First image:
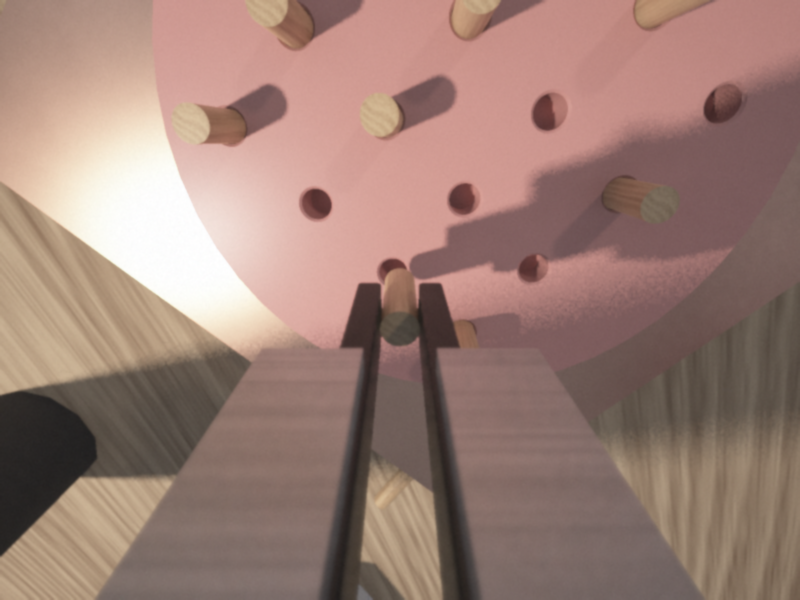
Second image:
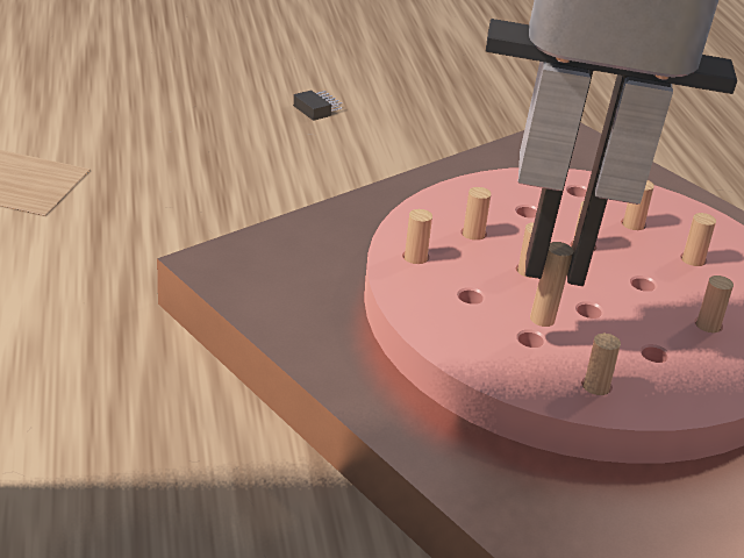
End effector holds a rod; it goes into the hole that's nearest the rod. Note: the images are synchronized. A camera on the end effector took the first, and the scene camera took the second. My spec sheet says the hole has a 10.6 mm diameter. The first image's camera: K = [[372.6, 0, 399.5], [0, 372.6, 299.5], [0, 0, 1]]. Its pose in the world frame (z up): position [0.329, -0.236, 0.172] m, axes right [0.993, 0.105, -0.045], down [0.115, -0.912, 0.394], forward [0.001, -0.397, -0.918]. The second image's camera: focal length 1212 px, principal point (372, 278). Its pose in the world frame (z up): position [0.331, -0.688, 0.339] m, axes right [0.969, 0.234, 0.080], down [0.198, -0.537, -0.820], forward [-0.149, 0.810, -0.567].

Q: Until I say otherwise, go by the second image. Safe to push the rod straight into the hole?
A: Not yet. Swing the rod's tail end 2.5° to the left, pivoting on its tip. Move the rod 2.9 mm to the left. Then push it straight in.
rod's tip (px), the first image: (399, 282)
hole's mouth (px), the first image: (393, 272)
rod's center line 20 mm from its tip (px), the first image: (399, 306)
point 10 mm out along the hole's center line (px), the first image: (391, 282)
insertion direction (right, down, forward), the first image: [0.04, -0.39, 0.92]
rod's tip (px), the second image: (542, 319)
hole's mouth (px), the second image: (531, 338)
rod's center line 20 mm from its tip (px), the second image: (552, 279)
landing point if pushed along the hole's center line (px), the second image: (538, 339)
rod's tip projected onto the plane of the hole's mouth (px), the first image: (401, 272)
